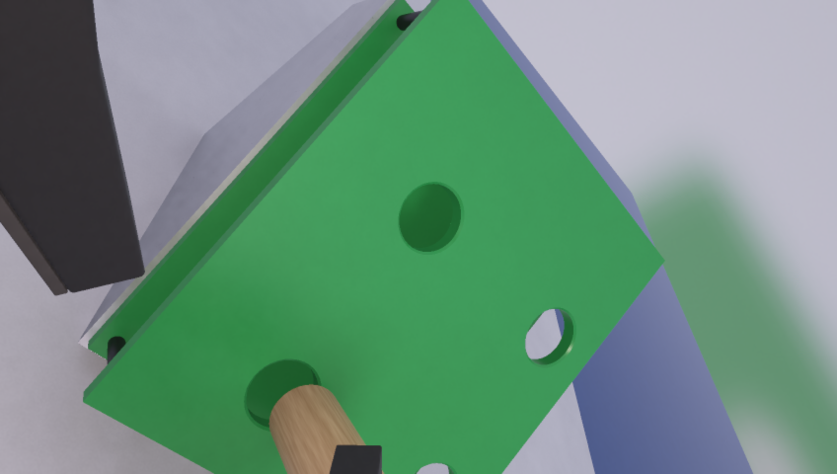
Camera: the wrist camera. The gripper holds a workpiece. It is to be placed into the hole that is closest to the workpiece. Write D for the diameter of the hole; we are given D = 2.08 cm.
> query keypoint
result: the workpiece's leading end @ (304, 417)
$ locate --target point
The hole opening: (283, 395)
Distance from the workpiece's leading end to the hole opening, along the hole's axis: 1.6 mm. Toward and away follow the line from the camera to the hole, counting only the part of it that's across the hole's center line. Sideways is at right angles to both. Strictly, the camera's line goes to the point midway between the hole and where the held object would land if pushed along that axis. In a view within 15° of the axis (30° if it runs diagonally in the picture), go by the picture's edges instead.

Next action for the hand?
Shift the workpiece 2.1 mm left and 8.8 mm toward the camera. Then guide it straight in.
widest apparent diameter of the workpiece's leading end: 74 px
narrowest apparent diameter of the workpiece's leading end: 59 px
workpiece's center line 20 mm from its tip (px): (325, 456)
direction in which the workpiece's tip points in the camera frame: [-0.42, -0.25, 0.87]
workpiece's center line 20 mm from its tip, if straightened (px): (325, 454)
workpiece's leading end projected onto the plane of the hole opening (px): (303, 414)
